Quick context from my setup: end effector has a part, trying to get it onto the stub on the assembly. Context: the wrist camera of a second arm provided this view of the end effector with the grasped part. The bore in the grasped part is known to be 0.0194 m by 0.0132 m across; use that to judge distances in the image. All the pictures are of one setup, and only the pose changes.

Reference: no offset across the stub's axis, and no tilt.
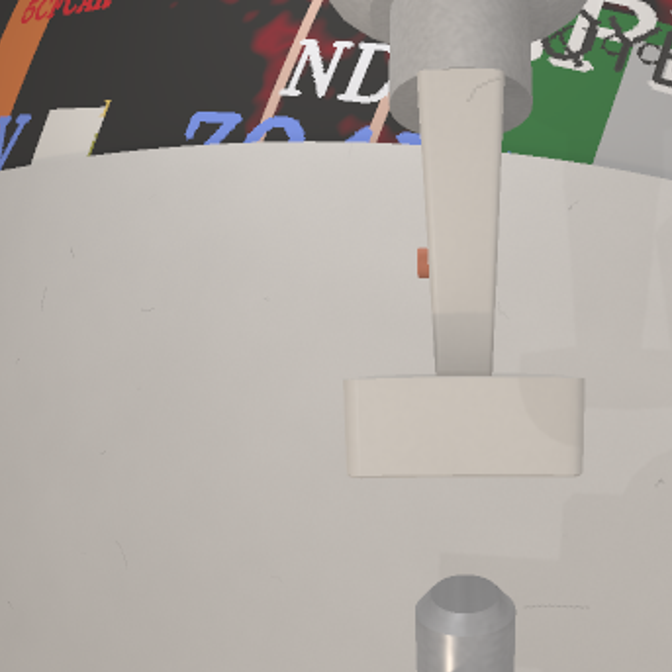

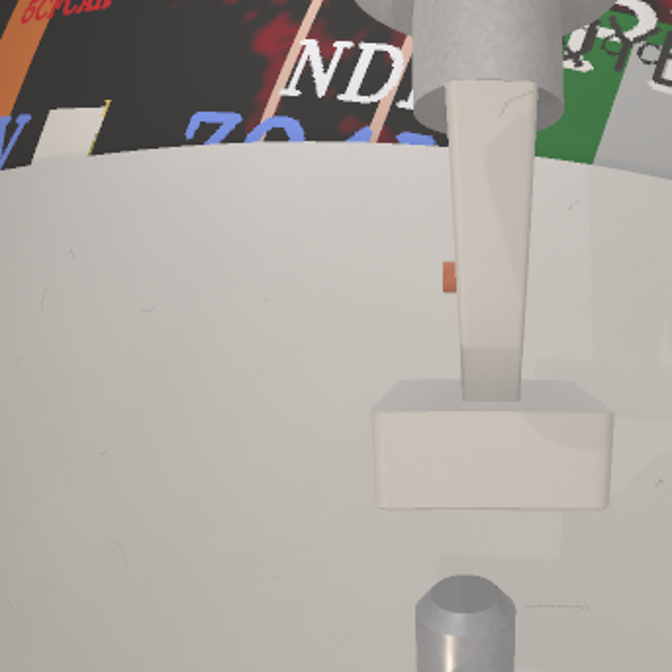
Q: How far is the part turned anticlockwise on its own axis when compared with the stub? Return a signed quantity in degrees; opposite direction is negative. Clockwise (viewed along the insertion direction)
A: -0.2
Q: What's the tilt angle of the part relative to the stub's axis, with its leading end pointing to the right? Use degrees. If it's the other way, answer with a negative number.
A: -0.4
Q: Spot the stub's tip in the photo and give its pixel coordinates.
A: (465, 592)
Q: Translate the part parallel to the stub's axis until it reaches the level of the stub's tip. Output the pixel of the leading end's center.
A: (487, 593)
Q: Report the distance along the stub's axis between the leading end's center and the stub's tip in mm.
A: 15 mm

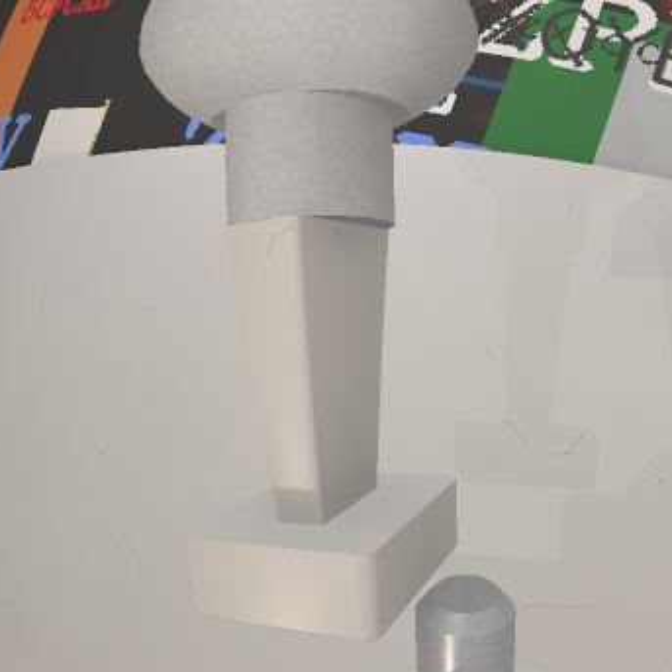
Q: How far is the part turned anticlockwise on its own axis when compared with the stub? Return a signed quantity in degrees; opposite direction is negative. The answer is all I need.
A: -16.4
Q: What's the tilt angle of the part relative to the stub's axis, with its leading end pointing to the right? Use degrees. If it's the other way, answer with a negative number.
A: 0.9
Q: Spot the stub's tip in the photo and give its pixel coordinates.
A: (465, 592)
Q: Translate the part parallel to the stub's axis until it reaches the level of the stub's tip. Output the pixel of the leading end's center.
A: (338, 590)
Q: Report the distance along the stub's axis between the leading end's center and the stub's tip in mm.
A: 2 mm

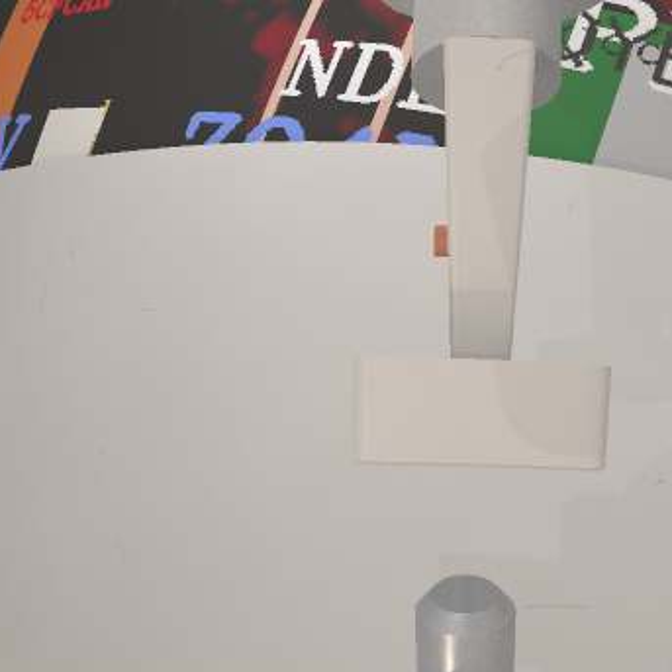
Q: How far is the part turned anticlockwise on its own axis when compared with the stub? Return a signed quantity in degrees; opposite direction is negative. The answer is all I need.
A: 0.4
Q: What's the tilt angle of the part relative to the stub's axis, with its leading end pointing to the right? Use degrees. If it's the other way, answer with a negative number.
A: -2.1
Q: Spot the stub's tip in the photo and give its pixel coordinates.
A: (465, 592)
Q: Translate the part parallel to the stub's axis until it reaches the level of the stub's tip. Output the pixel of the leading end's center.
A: (475, 604)
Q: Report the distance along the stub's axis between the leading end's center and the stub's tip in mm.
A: 19 mm

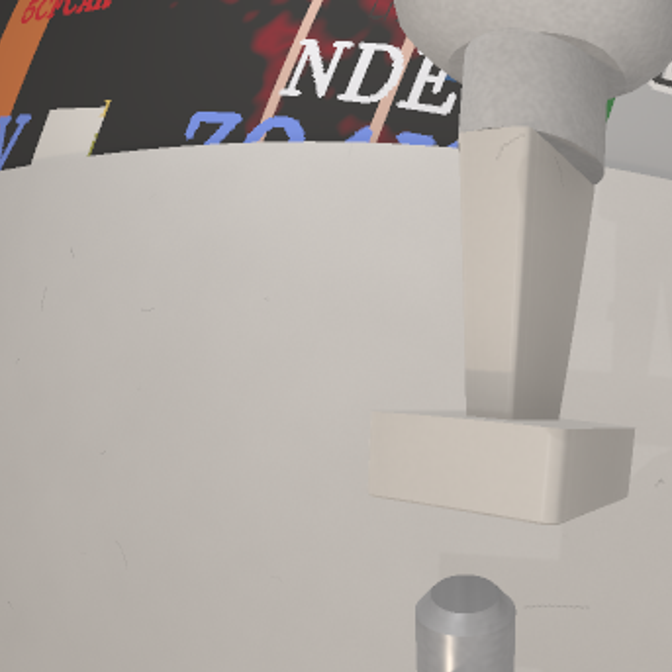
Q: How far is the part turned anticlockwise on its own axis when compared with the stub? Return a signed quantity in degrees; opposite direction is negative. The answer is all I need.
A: -28.5
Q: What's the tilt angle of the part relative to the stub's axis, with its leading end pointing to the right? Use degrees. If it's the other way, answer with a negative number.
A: -4.3
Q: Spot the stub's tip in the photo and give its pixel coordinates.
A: (465, 592)
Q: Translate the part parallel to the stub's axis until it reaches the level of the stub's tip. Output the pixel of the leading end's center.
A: (508, 583)
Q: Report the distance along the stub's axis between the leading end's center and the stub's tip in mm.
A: 12 mm

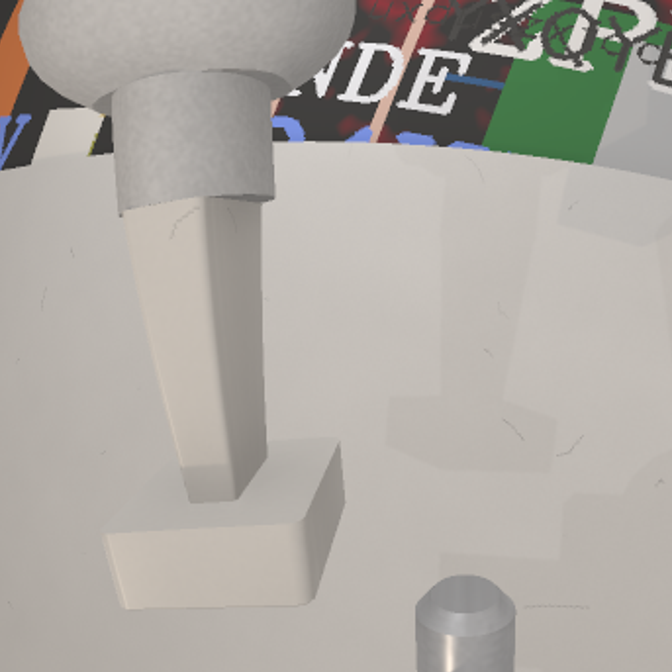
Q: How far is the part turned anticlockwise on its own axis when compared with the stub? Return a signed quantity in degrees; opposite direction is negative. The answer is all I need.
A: 1.6
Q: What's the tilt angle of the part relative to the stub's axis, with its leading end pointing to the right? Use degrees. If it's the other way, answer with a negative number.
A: 2.5
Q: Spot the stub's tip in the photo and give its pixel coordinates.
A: (465, 592)
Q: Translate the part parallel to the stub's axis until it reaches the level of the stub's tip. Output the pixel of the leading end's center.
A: (247, 591)
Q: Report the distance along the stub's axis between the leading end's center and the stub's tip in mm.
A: 6 mm

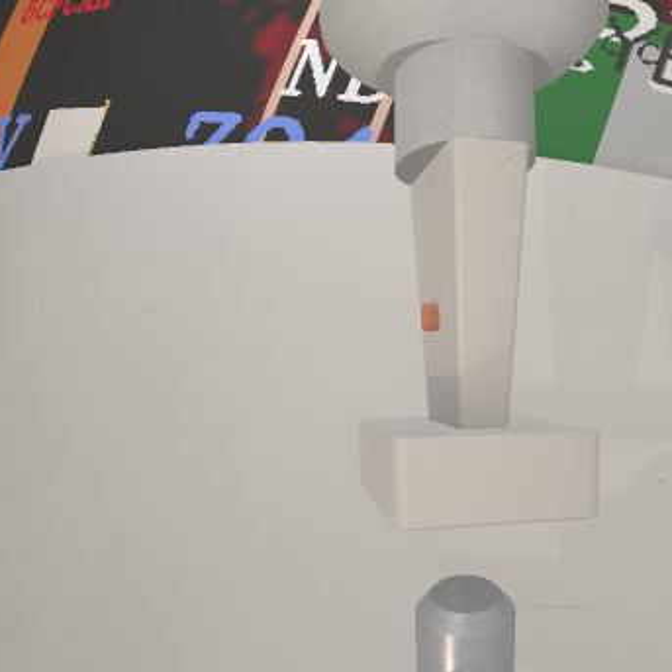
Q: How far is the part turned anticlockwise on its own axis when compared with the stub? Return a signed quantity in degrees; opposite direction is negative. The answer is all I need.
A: 15.9
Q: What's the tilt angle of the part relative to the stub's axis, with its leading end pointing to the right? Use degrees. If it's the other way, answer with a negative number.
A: 0.0
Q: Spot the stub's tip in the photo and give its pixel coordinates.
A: (465, 592)
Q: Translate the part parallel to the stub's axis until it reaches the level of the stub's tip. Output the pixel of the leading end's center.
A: (466, 579)
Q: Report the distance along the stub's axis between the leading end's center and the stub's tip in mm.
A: 11 mm

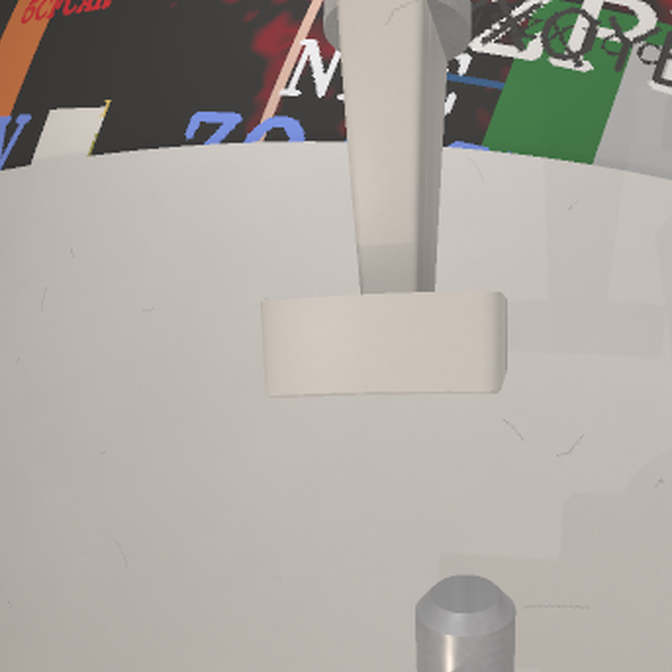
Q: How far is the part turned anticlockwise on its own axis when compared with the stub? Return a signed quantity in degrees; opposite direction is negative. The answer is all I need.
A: -4.9
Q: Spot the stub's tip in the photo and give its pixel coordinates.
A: (465, 592)
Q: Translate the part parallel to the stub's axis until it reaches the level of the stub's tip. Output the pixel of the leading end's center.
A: (408, 593)
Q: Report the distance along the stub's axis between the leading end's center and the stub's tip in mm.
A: 26 mm
